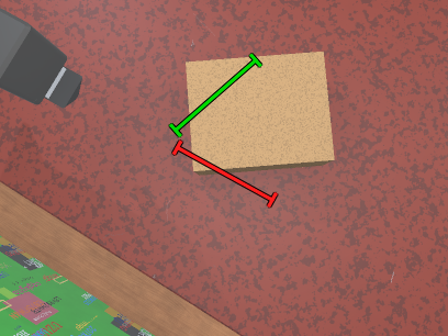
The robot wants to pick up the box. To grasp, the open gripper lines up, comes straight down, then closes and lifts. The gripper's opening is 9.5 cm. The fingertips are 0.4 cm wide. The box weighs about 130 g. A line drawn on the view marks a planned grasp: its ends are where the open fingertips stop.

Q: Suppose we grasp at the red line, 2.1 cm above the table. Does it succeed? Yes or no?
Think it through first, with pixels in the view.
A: Open fingertips: [177, 147] and [272, 199]
Way in: clear.
The fingers overlap it by 2.8 cm from their tips.
They meet a corner or a slope.
That's too steep for friction to hold.
Answer: No
